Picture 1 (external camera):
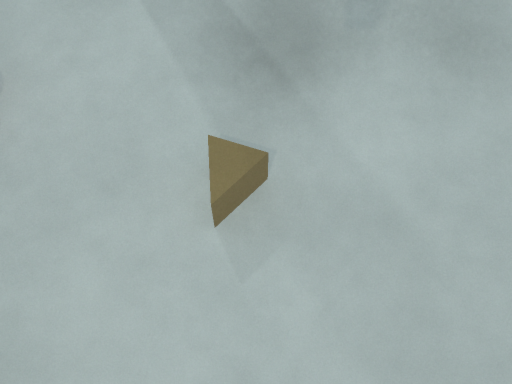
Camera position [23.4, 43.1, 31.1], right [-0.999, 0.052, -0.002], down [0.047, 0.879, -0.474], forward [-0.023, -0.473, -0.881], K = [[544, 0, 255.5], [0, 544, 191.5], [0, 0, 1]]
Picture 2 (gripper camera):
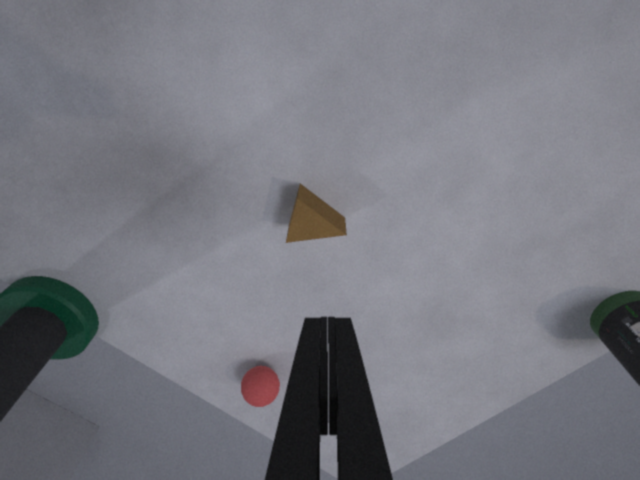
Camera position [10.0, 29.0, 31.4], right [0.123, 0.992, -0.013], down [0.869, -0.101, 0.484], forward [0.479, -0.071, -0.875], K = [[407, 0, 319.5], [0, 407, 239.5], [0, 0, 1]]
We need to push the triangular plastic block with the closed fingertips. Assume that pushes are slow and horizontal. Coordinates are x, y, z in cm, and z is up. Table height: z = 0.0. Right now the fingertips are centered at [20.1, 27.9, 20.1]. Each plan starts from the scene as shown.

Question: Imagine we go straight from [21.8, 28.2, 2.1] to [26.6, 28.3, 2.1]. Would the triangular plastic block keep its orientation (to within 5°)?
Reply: No

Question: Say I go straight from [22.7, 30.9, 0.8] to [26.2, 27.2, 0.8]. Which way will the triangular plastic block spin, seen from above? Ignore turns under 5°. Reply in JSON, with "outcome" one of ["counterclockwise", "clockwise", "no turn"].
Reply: {"outcome": "clockwise"}

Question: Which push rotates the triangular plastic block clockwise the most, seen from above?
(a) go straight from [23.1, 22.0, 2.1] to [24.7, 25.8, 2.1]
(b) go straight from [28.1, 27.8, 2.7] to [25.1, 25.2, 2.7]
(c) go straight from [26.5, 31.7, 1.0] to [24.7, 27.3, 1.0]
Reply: (b)

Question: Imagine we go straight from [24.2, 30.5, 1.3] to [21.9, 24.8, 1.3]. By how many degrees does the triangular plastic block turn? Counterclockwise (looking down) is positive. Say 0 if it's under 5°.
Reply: 16

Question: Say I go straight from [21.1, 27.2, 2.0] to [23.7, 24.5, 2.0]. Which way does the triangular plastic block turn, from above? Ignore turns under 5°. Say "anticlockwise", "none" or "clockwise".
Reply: anticlockwise

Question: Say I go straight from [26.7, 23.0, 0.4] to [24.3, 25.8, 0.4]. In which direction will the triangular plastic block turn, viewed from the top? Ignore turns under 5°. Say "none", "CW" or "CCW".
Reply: CW
